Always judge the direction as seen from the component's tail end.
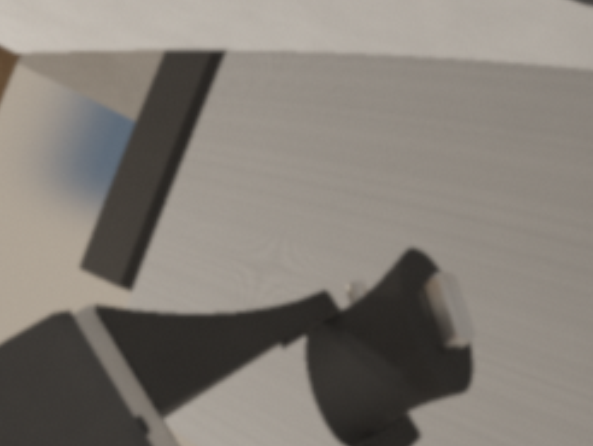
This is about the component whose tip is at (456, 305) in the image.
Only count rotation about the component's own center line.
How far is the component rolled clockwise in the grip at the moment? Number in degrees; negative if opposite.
-22
